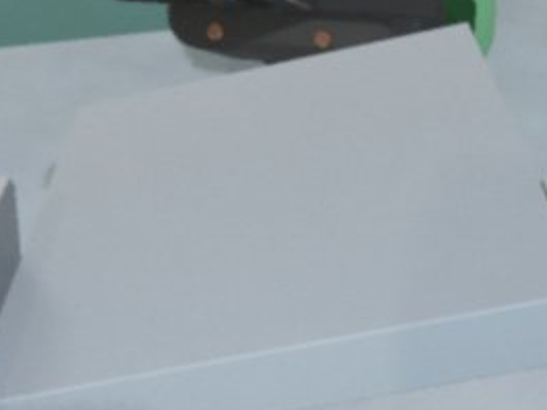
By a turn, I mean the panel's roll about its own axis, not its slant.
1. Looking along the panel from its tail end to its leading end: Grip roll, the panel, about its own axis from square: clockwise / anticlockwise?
Anticlockwise

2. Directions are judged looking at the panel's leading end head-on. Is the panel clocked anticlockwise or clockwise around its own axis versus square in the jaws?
Clockwise

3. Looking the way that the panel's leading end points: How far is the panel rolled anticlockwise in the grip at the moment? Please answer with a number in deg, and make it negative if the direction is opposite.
12.9

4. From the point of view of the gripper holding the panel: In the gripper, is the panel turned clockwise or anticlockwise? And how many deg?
12.9° anticlockwise
